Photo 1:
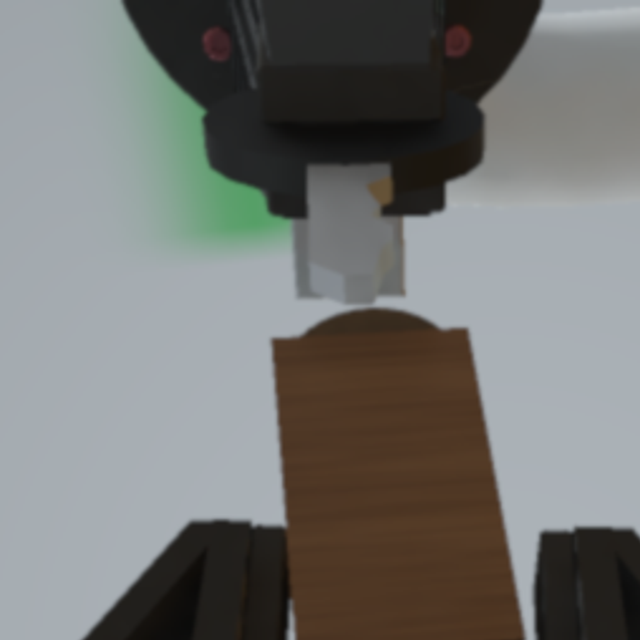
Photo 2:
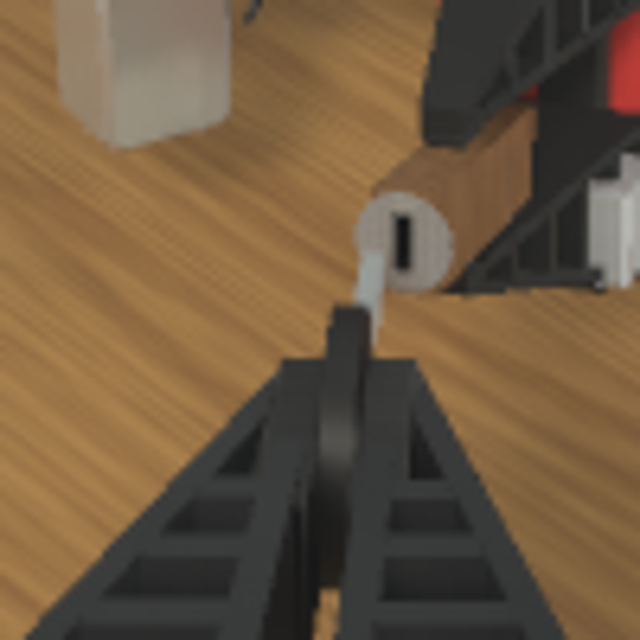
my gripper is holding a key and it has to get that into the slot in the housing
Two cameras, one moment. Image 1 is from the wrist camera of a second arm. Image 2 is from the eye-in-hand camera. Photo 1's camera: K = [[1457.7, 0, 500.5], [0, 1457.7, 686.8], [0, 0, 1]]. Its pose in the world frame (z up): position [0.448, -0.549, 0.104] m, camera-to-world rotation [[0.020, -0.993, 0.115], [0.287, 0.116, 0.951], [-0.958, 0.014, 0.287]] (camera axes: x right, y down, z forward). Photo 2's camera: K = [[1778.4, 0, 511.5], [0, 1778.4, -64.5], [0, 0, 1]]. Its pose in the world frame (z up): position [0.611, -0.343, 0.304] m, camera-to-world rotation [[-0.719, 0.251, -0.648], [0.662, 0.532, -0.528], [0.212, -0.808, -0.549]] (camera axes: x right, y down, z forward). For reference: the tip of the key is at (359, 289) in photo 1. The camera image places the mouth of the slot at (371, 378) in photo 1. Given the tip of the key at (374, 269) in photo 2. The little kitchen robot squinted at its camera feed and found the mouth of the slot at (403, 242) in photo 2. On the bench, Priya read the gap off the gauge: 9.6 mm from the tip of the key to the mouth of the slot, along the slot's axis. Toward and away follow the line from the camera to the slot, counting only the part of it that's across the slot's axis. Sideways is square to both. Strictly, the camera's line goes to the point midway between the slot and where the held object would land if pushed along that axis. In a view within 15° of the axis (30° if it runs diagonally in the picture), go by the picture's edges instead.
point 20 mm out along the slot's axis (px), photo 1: (348, 203)
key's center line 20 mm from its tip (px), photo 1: (351, 203)
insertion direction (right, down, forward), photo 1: [0.14, 0.83, -0.54]
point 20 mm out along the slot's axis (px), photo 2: (339, 303)
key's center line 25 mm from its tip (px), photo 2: (359, 369)
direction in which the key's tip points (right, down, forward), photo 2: [-0.01, -0.26, 0.97]
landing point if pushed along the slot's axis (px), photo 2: (403, 242)
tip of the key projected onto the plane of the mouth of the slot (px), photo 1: (370, 377)
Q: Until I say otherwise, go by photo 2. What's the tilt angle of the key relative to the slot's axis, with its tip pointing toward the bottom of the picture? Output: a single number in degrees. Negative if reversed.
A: -16
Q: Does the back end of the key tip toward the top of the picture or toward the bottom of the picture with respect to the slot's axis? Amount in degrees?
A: 16 deg down
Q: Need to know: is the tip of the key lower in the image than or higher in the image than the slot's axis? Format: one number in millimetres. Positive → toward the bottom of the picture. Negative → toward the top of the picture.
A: -0.1
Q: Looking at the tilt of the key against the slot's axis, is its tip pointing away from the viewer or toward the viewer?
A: away
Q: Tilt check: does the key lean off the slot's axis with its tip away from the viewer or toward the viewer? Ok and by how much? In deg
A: 12 deg away
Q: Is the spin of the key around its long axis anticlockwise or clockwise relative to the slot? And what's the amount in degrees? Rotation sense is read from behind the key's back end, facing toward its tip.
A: 0 deg
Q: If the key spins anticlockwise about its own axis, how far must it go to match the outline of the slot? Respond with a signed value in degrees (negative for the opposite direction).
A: 0
